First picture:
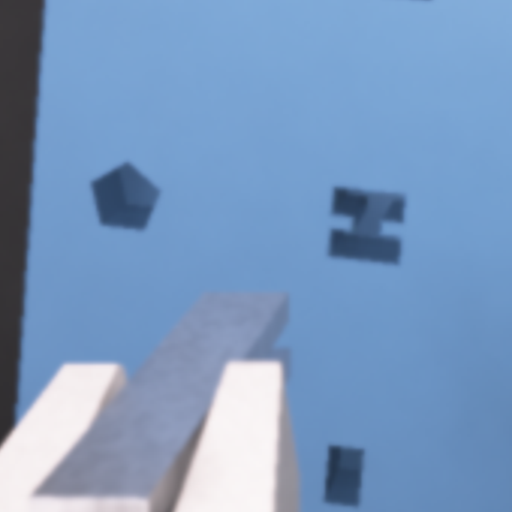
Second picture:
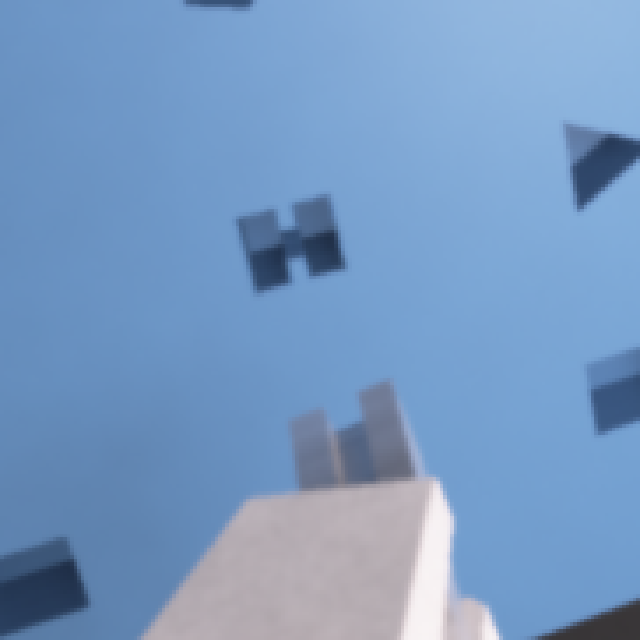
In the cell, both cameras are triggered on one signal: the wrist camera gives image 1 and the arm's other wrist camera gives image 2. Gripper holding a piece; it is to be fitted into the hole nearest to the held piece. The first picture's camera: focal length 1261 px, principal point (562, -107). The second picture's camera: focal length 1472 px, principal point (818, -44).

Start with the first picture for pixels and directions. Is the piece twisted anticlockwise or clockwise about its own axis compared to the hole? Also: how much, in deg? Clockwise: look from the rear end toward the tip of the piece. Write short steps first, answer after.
Across its tip, its midline runs from (206, 332) to (290, 333)
Matched to the hole, that would run from (206, 328) to (290, 338)
So it's rolled about 6° anticlockwise
=> anticlockwise, 6 deg

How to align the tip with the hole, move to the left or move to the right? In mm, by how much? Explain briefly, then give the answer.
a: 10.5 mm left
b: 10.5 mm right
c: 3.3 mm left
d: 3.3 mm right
Tip at (248, 333), hole at (366, 226)
Gap along the axis ≈ 36.5 mm
Pushed straight in, it lands at (339, 205)
Its miss has a component of 27.1 px to the left
Scale that way ≈ 8.22 px/mm
Offset = 27.1 / 8.22 = 3.3 mm
=> d

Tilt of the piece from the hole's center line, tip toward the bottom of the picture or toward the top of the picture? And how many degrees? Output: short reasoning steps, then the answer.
Tip at (248, 333)
20 mm back along its center line: (169, 444)
If it were straight, that would be at (169, 444)
The difference has a component of 0.0 px toward the top of the picture
At about 12.72 px/mm, that's 0.0 / 12.72 = 0.0 mm
Its rear end leans asin(0.0 / 20) = 0° that way
=> 0 deg

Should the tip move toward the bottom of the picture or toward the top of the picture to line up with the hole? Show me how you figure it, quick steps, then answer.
Tip at (248, 333), hole at (366, 226)
Gap along the axis ≈ 36.5 mm
Pushed straight in, it lands at (339, 205)
Its miss has a component of 20.7 px toward the top of the picture
Scale that way ≈ 8.12 px/mm
Offset = 20.7 / 8.12 = 2.5 mm
=> down
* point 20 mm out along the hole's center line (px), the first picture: (327, 291)
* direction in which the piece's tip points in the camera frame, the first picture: [0.05, -0.08, 1.00]
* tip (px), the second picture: (356, 436)
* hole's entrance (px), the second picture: (291, 245)
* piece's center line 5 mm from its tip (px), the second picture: (364, 478)
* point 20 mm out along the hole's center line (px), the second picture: (313, 360)
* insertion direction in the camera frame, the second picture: [-0.40, -0.34, 0.85]
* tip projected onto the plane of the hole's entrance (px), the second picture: (307, 208)

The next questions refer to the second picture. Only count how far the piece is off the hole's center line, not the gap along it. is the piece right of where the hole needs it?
yes

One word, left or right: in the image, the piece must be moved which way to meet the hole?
left
